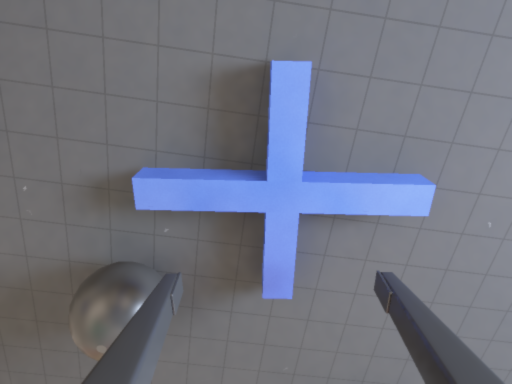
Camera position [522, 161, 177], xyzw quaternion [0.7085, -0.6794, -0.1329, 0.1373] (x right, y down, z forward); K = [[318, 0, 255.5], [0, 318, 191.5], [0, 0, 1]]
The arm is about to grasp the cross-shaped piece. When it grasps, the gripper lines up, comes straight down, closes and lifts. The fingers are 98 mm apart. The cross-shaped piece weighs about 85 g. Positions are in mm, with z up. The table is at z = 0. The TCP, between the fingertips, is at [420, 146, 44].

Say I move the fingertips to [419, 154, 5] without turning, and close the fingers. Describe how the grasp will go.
It's held firmly, and lifts cleanly.
